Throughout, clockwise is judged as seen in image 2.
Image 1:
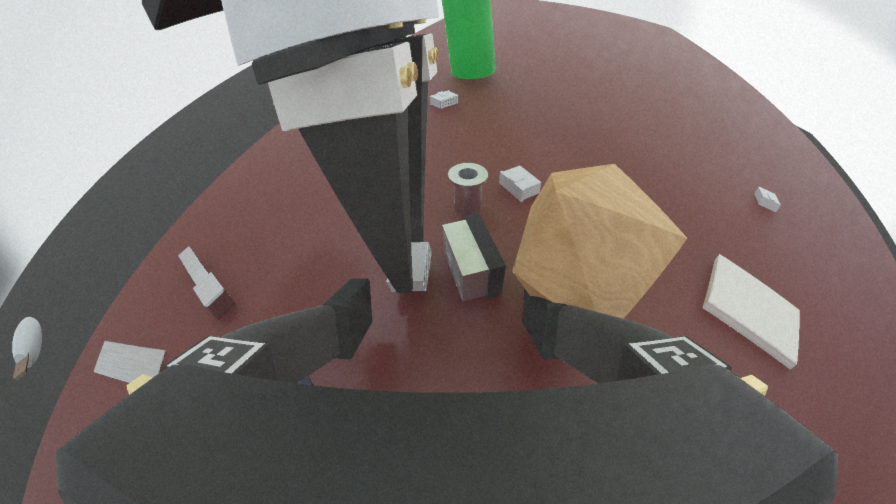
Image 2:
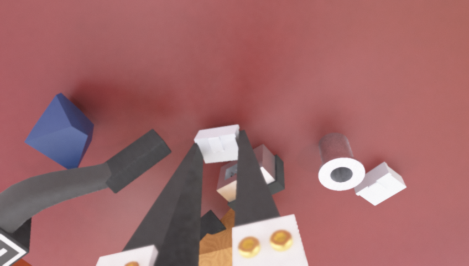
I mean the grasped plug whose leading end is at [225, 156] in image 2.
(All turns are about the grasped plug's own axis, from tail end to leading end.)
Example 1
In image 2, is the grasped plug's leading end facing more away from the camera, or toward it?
away

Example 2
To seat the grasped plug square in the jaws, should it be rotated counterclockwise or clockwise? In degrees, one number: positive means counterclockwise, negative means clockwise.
13.4
